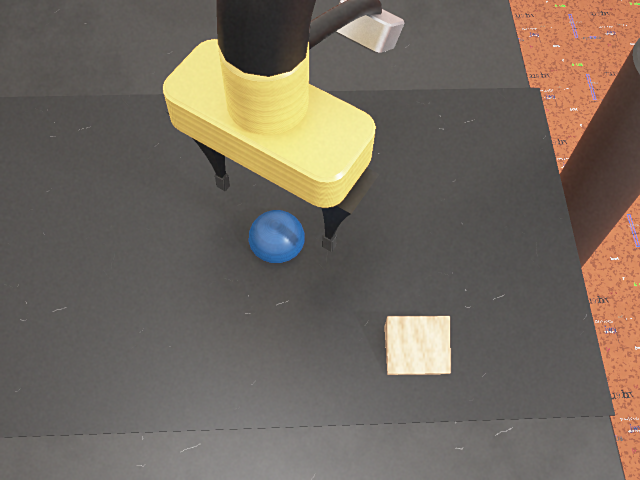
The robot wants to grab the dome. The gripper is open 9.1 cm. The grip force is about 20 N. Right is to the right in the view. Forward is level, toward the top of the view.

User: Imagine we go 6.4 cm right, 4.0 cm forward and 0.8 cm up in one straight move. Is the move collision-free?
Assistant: Yes.
